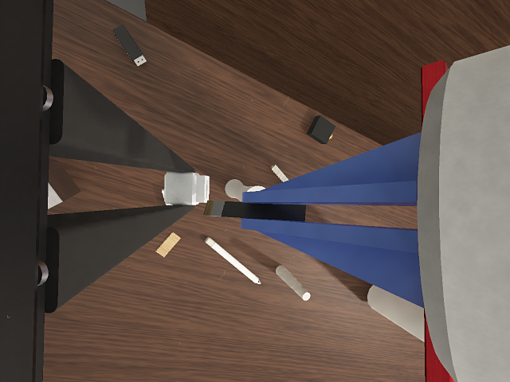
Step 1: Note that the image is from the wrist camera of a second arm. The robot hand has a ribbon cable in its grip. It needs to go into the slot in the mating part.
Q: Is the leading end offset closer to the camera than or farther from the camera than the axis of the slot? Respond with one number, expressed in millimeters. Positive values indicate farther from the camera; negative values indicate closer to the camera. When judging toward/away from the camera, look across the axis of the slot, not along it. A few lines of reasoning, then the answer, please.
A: Leading end at x=205, y=207, slot at x=207, y=189
Gap along the axis ≈ 1.4 mm
Pushed straight in, it lands at x=203, y=207
Its miss has a component of 3.5 px closer to the camera
Scale that way ≈ 0.64 px/mm
Offset = 3.5 / 0.64 = 5.5 mm
Answer: -5.5
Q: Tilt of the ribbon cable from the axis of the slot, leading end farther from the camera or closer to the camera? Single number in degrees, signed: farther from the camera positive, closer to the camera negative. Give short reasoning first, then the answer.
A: If it were straight, the ribbon cable would be seen about 70° from end-on
It's seen about 64° from end-on
Its tail end leans 70 - 64 = 6° closer to the camera, so its leading end points farther from the camera
Answer: 6
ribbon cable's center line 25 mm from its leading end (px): x=250, y=210
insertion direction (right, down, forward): [-0.98, -0.02, 0.18]
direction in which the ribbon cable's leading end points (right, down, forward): [-0.96, -0.03, 0.28]
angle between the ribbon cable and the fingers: 29°
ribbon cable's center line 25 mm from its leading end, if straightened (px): x=252, y=209
